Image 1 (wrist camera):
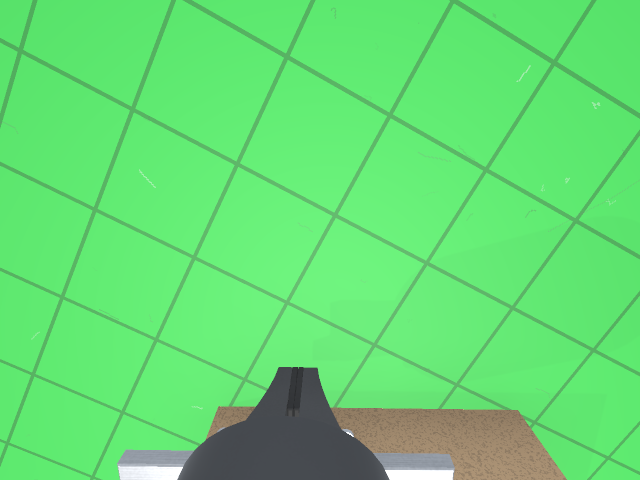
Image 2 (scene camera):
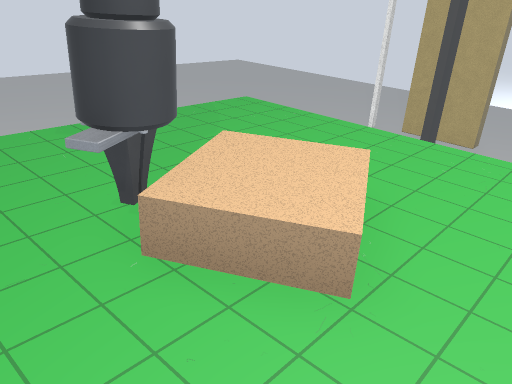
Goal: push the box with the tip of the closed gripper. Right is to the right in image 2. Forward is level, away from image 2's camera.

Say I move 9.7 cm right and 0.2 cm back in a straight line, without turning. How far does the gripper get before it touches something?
About 2.2 cm
